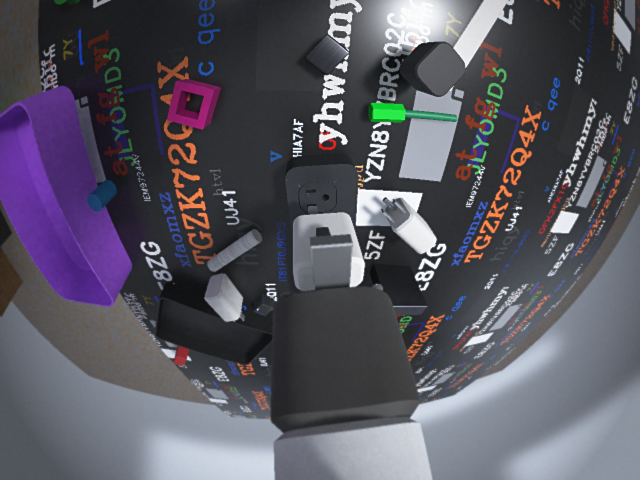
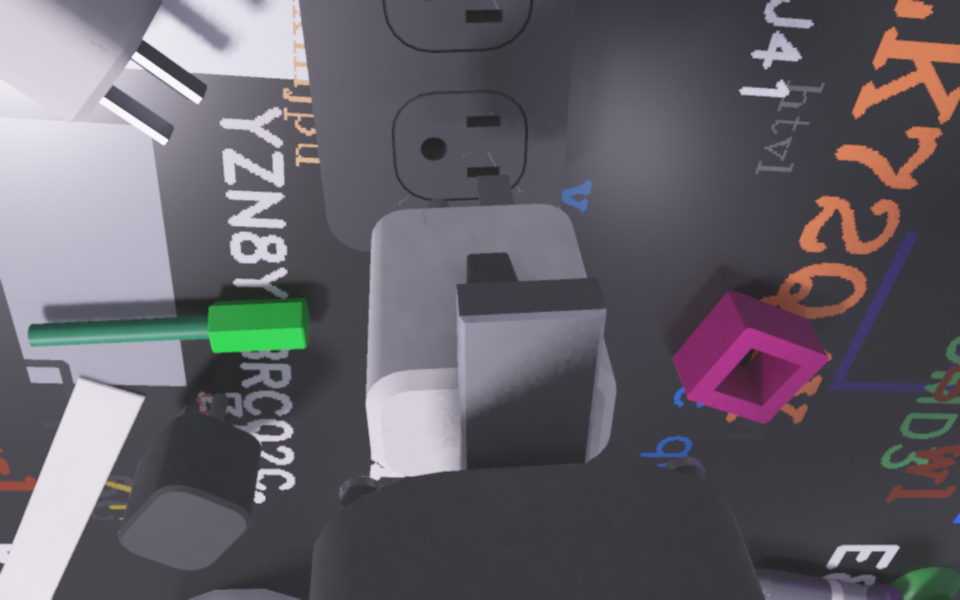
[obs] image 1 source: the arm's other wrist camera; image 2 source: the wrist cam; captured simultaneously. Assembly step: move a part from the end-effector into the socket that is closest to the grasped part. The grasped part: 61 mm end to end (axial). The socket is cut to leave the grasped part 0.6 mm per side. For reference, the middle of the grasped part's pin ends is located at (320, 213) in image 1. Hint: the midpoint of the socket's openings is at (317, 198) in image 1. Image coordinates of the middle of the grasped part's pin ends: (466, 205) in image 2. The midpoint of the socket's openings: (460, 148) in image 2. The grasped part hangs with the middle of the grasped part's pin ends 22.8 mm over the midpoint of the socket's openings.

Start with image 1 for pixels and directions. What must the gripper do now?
It's lined up and straight, so guide it straight in.
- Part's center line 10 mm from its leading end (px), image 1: (321, 222)
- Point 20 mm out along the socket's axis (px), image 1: (319, 211)
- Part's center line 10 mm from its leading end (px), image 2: (470, 234)
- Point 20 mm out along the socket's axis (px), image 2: (466, 197)
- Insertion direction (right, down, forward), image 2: [-0.07, -0.63, 0.77]
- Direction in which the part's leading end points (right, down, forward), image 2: [-0.07, -0.63, 0.77]
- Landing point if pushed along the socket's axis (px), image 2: (460, 148)
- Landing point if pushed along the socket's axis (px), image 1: (318, 197)
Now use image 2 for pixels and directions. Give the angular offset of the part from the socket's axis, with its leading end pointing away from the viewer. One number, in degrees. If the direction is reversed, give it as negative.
0
